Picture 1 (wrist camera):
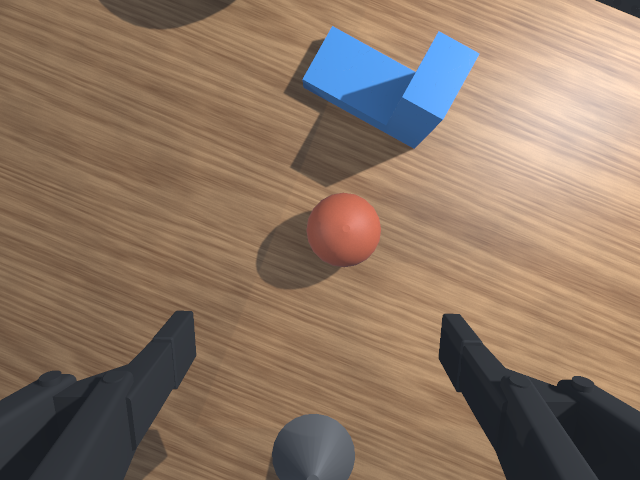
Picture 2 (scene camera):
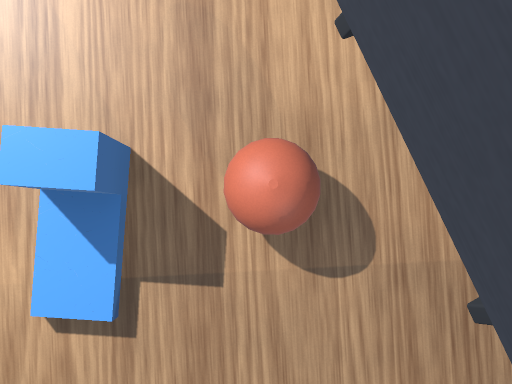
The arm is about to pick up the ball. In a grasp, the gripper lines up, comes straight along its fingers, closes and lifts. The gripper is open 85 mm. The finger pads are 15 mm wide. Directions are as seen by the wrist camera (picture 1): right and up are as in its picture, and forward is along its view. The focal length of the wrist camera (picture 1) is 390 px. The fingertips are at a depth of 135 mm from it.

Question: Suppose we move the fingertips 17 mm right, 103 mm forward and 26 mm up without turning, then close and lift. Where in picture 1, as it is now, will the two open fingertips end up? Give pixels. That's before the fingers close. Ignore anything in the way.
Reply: (277, 251) and (416, 252)

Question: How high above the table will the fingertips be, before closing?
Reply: 23 mm

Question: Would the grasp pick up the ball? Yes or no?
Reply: Yes

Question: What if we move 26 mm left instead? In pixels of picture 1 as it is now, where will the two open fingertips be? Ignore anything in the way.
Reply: (120, 333) and (364, 336)

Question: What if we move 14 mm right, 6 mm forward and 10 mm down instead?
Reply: (240, 358) and (474, 360)

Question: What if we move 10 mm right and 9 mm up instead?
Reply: (222, 306) and (467, 309)
